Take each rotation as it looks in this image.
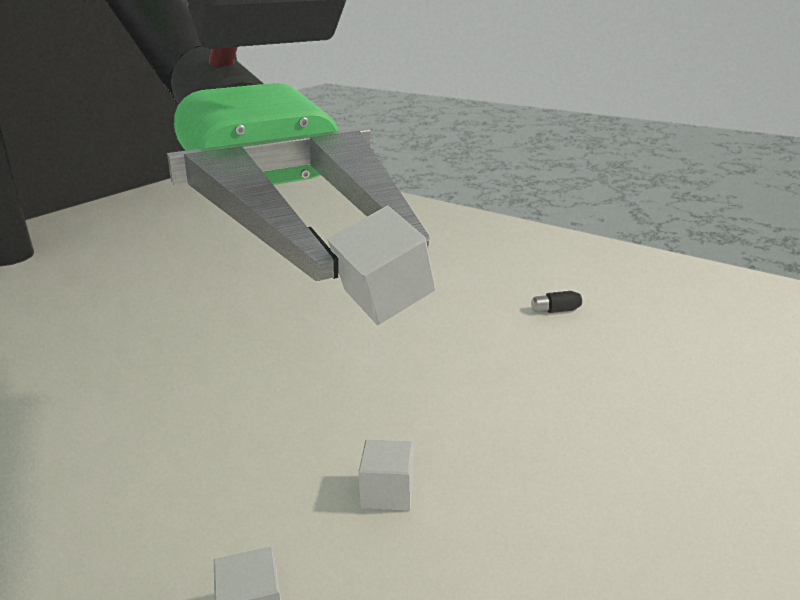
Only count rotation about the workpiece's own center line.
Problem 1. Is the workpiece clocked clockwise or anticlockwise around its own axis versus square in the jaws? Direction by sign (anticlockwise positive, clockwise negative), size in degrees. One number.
17.5
